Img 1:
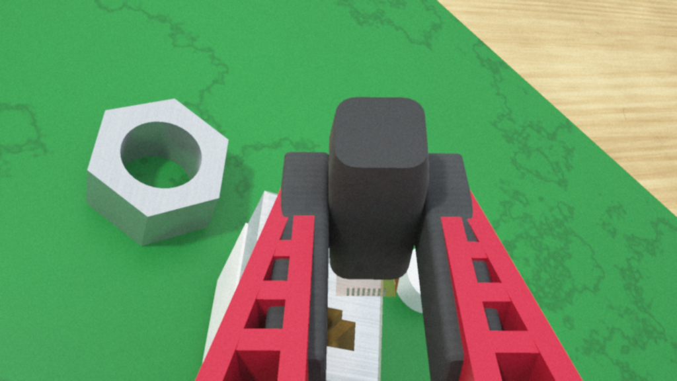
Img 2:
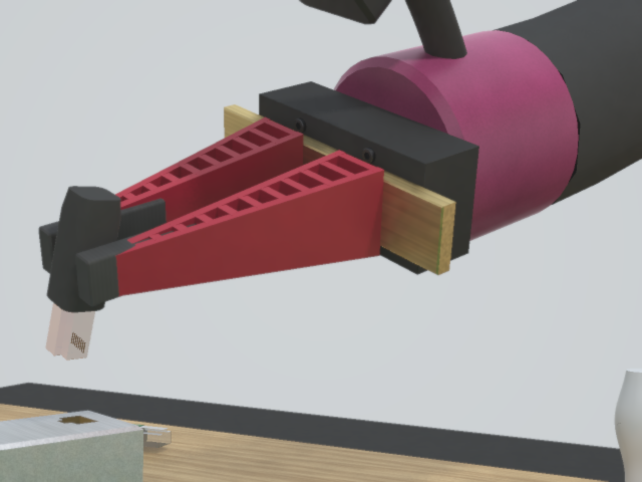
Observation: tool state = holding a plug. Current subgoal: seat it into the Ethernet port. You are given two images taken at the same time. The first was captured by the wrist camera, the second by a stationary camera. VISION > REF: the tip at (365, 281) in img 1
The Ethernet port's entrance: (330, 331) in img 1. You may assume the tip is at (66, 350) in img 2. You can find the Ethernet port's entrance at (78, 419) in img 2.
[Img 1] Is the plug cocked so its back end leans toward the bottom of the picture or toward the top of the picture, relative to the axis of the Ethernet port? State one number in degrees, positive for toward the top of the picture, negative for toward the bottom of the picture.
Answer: 1
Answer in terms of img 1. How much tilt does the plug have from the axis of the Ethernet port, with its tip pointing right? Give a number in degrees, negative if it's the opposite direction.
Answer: 20
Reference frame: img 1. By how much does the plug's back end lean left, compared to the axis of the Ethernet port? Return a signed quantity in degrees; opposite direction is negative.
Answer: 20
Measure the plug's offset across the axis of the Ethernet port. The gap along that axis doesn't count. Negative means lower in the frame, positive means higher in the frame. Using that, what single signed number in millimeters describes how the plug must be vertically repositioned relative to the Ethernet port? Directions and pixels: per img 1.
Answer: -3.7 mm
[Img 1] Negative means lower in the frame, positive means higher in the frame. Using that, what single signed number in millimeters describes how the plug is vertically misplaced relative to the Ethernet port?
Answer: +3.7 mm
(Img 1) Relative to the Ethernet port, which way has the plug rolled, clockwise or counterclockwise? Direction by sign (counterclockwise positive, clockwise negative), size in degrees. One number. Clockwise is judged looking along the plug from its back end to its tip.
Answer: 3
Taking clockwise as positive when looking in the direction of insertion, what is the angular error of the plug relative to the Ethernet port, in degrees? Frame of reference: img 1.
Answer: -3°
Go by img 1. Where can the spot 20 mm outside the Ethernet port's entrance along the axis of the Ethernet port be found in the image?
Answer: (364, 299)
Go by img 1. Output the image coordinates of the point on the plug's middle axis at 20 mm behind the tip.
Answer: (370, 232)
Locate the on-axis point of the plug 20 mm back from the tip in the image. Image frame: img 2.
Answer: (78, 286)
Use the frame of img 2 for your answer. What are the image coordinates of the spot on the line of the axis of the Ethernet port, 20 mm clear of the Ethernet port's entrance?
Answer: (78, 351)
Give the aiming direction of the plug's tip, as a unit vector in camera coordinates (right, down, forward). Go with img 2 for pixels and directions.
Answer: [-0.23, 0.93, 0.27]
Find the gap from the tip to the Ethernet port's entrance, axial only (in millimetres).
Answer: 20.4
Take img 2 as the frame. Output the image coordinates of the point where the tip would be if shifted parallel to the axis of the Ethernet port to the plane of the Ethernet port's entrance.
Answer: (66, 421)
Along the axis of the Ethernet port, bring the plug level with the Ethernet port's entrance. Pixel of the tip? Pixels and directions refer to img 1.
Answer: (331, 315)
